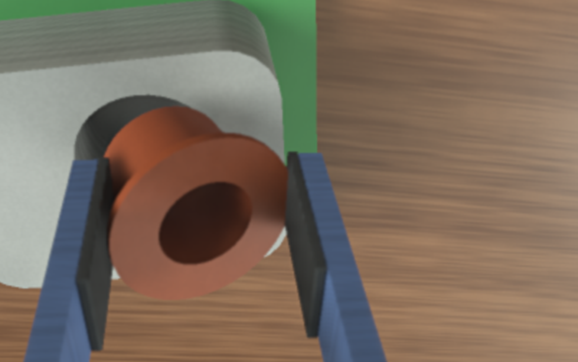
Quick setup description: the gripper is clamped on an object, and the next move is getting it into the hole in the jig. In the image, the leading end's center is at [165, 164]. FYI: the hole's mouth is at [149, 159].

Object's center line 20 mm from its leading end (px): [203, 219]
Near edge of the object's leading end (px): [167, 106]
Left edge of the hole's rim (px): [73, 154]
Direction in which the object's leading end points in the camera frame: [-0.46, -0.55, 0.70]
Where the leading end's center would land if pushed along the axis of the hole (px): [165, 146]
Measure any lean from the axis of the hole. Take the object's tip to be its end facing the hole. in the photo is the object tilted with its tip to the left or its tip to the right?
left
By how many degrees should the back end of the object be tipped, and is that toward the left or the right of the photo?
22°, toward the left.
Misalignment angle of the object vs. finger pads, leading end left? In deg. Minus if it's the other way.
22
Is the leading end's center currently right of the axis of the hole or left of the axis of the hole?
Right
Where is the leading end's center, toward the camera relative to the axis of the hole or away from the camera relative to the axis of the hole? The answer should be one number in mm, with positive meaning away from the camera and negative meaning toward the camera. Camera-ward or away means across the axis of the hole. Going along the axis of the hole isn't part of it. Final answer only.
-3.7
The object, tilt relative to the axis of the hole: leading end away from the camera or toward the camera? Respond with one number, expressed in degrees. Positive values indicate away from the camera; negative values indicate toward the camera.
3
